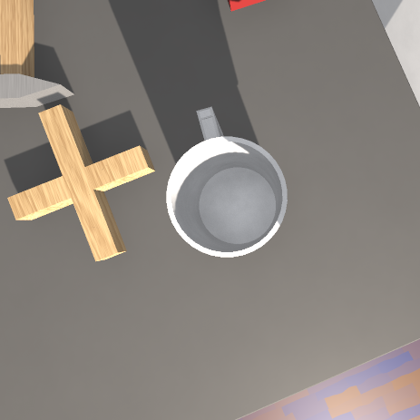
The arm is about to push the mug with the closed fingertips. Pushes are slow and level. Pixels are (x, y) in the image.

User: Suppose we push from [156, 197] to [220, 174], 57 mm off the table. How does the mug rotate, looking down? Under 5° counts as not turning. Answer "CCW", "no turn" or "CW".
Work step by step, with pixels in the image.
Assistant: In the image, it goes mostly right.
The center of mass is at [232, 196].
The push's line passes above the center of mass.
Pushing right, above the center of mass, turns it clockwise.
Answer: CW
